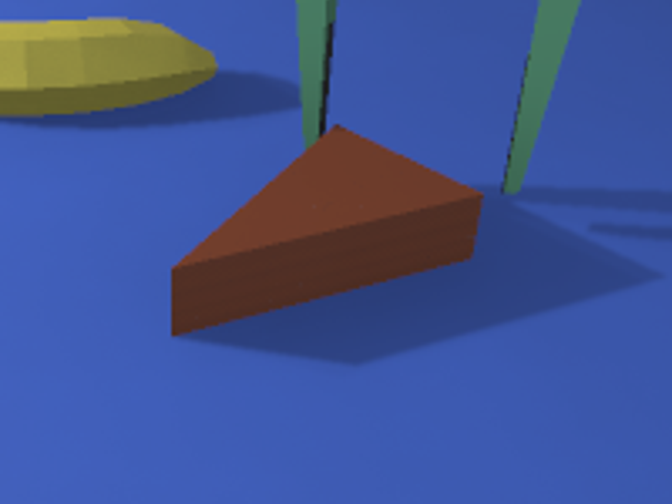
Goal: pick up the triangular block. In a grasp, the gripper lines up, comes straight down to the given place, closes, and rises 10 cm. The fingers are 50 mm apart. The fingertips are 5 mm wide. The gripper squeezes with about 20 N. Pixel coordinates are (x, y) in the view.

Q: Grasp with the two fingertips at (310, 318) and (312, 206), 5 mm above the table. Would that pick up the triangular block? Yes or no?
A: No
